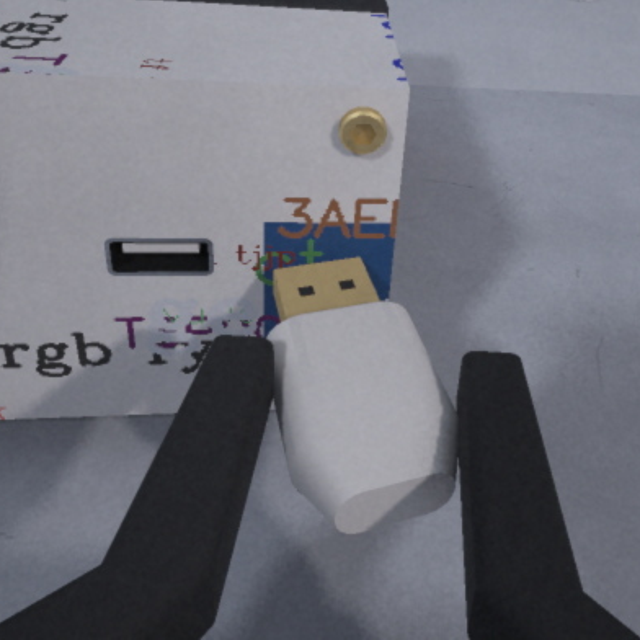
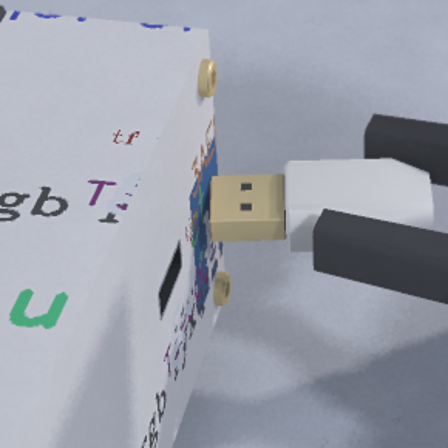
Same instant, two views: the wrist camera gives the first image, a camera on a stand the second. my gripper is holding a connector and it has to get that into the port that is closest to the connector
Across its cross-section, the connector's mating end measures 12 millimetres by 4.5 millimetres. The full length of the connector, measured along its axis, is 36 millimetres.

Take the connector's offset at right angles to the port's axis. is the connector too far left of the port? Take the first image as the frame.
no
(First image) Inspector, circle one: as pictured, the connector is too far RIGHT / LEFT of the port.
Right
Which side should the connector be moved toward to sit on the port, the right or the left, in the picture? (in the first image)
left
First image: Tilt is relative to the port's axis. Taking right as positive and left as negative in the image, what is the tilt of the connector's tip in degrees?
-12°
